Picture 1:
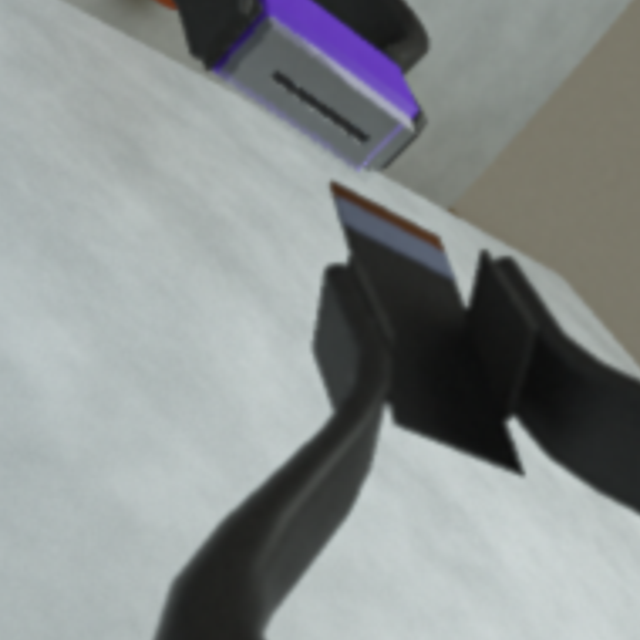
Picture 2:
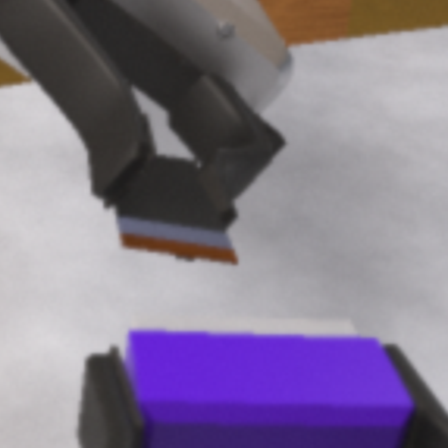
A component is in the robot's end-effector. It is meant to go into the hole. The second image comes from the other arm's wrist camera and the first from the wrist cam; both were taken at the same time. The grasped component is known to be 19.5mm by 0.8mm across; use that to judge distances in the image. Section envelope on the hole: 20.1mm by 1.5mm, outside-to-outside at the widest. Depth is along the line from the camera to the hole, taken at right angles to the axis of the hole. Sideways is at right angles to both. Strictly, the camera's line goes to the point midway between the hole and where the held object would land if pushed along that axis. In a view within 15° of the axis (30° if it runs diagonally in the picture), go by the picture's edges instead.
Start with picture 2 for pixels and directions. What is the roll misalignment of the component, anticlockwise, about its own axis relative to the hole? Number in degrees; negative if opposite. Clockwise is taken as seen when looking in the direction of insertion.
6

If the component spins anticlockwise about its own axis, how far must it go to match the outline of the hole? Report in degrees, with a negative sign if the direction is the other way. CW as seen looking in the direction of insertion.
-6

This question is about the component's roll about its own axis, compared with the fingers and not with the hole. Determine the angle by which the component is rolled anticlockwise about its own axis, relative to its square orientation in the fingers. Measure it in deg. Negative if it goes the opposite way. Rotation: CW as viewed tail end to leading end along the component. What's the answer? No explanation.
-28

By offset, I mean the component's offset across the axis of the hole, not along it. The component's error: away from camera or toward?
Toward the camera.

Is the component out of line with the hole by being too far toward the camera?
Yes
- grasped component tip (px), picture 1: (386, 210)
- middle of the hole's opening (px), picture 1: (321, 109)
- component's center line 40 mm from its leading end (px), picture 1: (453, 422)
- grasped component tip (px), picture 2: (180, 254)
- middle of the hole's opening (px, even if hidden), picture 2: (237, 355)
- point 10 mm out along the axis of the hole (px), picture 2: (225, 318)
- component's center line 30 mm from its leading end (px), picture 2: (157, 181)
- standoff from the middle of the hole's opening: 0.0261 m
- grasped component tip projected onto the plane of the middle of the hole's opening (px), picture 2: (207, 340)
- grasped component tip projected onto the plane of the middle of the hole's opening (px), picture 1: (352, 115)
